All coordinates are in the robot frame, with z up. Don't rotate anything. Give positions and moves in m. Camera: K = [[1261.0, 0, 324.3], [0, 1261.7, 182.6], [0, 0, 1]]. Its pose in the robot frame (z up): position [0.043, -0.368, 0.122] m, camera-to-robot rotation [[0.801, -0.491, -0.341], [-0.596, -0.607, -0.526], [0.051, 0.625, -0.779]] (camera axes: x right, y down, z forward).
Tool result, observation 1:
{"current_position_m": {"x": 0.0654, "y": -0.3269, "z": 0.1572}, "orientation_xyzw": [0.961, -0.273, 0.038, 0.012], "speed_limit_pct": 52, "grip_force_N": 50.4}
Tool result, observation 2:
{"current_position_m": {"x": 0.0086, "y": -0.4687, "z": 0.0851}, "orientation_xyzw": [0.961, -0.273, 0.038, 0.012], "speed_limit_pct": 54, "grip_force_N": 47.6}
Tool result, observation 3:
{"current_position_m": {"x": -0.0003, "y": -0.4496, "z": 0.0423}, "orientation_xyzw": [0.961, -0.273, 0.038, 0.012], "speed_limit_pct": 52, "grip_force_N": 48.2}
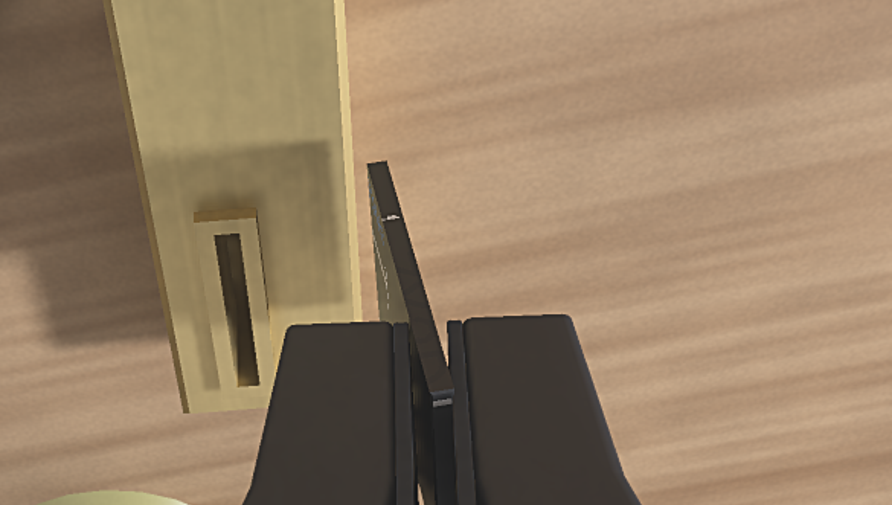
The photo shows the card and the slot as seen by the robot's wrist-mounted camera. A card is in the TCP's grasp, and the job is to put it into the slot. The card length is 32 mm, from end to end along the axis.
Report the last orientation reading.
[0.961, -0.273, 0.038, 0.012]
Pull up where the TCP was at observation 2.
{"x": 0.0086, "y": -0.4687, "z": 0.0851}
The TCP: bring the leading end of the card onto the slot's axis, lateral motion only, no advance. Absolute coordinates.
{"x": -0.0205, "y": -0.4495, "z": 0.0423}
